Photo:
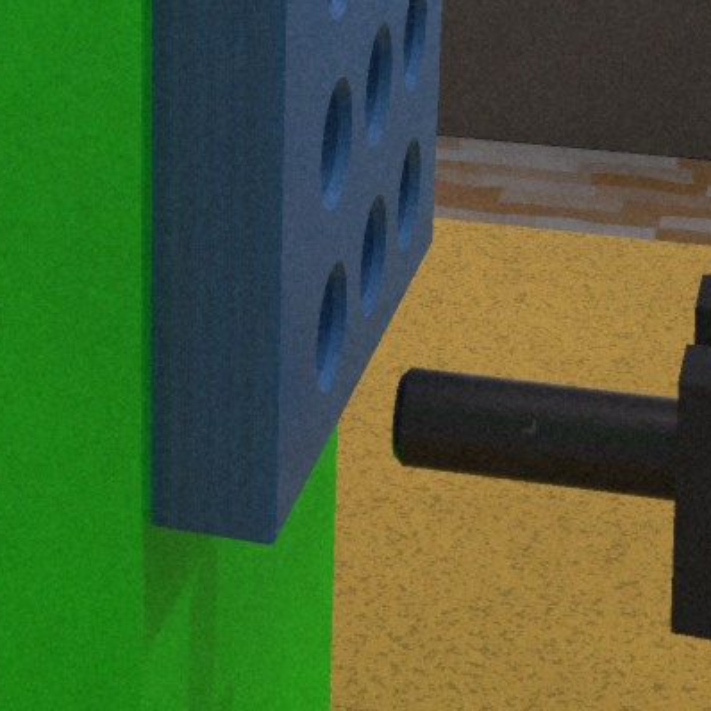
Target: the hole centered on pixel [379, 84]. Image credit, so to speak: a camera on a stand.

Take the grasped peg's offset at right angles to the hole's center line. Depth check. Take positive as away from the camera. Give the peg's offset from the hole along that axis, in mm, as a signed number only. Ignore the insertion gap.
-7
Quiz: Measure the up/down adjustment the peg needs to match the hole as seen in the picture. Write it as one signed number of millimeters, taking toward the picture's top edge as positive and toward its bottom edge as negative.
+30 mm
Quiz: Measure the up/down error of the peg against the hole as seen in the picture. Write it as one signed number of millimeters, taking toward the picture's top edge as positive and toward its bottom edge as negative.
-30 mm
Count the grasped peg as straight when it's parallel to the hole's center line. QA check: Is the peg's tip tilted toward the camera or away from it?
The tip is tilted 2° toward the camera.
